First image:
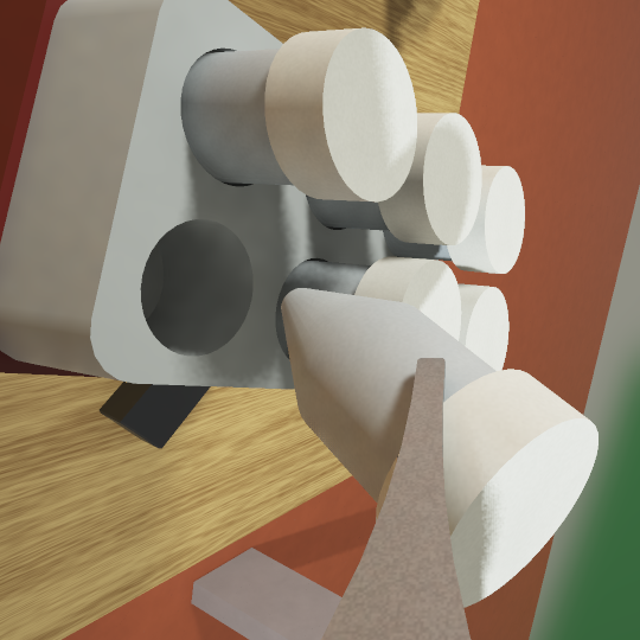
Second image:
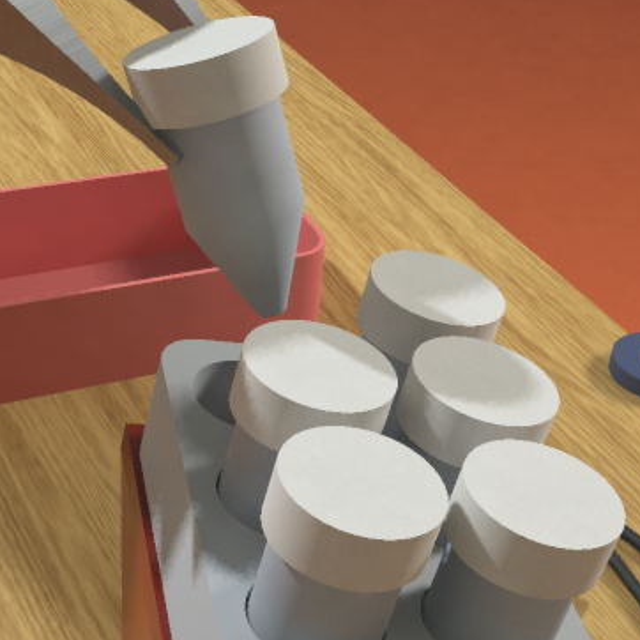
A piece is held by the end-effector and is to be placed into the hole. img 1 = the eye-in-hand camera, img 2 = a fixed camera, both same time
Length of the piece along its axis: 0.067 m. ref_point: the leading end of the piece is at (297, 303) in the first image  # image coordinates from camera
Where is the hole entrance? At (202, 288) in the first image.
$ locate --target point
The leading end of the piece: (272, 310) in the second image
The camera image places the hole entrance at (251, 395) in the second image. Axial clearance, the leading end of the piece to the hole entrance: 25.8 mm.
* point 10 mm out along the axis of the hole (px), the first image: (237, 292)
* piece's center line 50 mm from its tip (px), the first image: (451, 446)
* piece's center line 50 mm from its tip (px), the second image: (218, 115)
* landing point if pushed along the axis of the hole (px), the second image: (248, 396)
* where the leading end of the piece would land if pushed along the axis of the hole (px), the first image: (203, 292)
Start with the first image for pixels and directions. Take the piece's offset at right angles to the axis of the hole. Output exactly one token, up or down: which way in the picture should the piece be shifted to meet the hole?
up
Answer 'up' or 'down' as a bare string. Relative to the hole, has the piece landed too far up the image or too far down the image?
down
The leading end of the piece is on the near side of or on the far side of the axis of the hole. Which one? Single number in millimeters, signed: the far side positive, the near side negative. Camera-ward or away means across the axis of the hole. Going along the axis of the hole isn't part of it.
0
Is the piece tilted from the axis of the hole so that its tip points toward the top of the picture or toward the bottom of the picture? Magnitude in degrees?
up, 24°
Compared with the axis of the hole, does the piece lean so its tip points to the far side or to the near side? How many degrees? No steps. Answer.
far side, 14°
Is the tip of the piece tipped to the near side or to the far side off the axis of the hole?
far side
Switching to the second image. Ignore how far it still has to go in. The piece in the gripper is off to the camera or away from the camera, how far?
To the camera, 1 mm.
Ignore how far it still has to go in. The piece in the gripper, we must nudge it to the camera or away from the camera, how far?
Away from the camera, 1 mm.
